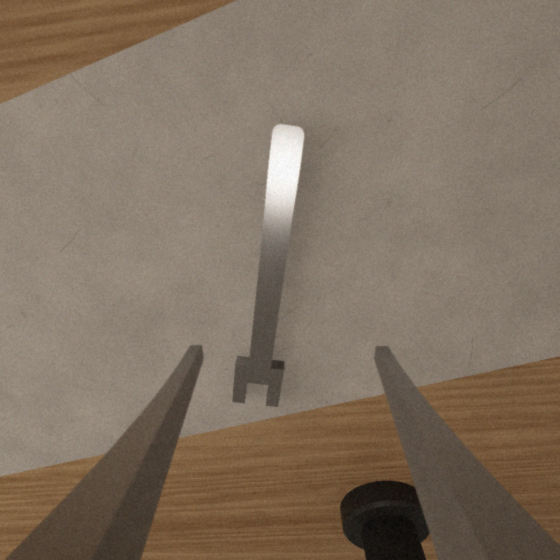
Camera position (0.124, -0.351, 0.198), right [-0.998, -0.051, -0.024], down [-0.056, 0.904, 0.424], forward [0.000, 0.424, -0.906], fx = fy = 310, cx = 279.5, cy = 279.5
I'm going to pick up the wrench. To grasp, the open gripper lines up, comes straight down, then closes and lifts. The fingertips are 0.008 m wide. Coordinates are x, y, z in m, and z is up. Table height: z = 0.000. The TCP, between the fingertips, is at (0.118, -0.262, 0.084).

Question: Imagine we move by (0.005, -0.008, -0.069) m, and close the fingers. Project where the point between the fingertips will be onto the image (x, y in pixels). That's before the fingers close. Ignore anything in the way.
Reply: (281, 273)

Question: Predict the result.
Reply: The fingers miss it, and close on air.

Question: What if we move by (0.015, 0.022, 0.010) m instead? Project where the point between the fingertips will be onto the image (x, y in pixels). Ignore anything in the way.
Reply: (252, 402)

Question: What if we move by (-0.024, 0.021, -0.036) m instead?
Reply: (326, 344)

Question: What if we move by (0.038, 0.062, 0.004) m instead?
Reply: (209, 448)

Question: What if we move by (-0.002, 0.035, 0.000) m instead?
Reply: (288, 407)
